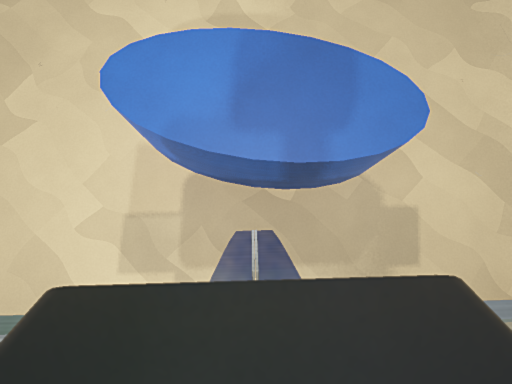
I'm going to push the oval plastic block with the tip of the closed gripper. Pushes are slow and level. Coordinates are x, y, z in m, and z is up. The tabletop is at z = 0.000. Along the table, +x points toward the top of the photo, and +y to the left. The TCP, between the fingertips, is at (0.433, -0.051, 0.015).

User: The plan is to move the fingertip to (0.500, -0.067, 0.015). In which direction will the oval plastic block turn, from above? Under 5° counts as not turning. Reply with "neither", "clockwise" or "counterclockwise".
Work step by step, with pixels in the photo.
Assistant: The push goes from (254, 235) to (287, 95).
In the photo, it goes mostly up.
The center of mass is at (260, 118). Projected to the push's height, it's at (260, 124).
The push's line passes right of the center of mass.
Pushing up, right of the center of mass, turns it counterclockwise.
Answer: counterclockwise
